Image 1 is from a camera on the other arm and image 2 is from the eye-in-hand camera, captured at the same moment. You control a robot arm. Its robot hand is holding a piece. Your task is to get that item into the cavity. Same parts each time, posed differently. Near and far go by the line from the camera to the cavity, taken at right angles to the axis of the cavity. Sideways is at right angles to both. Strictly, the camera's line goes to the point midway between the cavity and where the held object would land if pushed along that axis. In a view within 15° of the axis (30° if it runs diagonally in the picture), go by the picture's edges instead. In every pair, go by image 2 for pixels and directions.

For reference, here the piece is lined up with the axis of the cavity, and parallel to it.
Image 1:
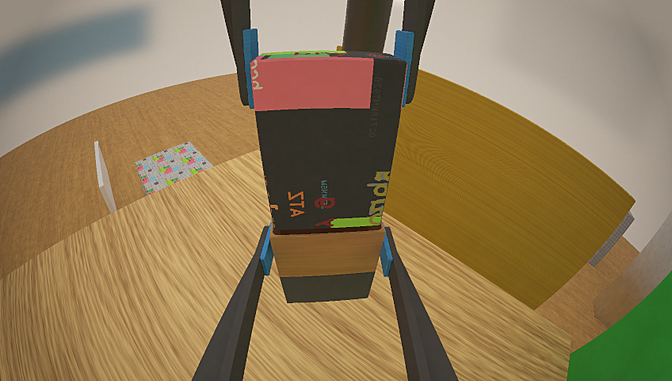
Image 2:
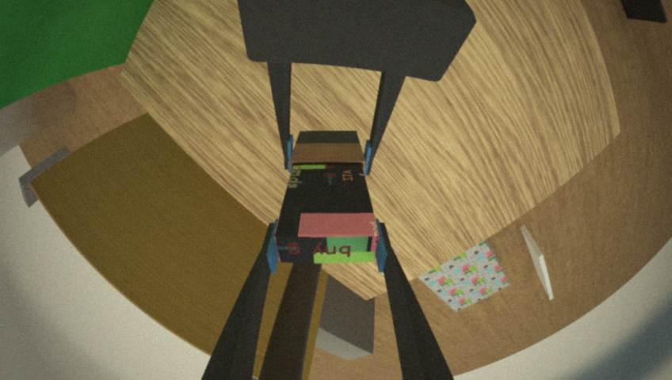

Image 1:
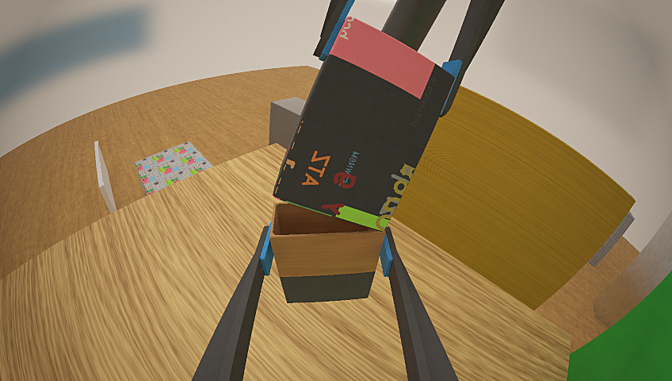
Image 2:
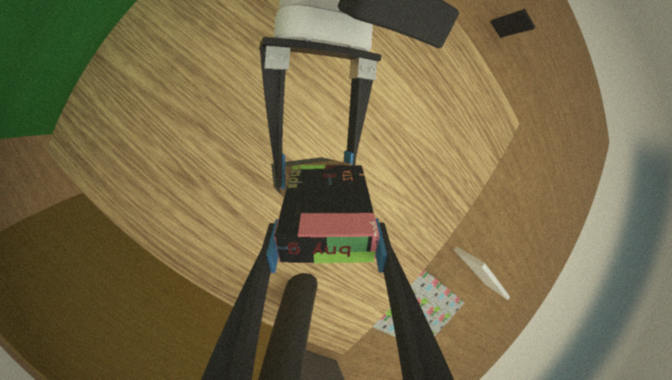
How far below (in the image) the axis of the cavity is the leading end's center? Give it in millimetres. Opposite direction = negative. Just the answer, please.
-6.1

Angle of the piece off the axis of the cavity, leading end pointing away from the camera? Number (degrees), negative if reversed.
12

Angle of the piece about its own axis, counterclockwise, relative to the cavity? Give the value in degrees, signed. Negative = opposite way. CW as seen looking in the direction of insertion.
0

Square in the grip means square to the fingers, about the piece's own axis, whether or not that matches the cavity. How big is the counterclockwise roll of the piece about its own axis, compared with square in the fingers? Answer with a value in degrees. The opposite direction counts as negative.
0
